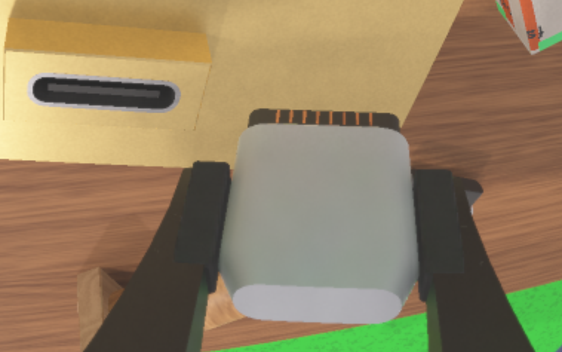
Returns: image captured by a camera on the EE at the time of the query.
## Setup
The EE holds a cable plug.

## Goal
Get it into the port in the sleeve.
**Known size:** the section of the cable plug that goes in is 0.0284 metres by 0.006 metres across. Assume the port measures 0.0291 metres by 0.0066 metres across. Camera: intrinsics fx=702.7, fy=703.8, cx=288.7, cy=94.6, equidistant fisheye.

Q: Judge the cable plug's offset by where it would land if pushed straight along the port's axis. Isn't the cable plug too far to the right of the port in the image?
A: Yes
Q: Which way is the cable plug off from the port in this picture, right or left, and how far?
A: Right, 41 mm
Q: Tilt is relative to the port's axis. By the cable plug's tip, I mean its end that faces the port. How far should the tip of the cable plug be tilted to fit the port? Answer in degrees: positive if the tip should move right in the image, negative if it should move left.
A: -16°
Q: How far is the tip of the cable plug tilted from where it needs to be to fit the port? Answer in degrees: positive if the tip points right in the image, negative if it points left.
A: +16°
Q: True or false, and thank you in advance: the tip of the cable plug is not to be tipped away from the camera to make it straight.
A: True
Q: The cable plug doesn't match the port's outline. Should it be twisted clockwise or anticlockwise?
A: clockwise
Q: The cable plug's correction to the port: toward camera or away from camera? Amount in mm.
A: Toward camera, 4 mm.
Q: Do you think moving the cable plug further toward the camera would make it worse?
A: No
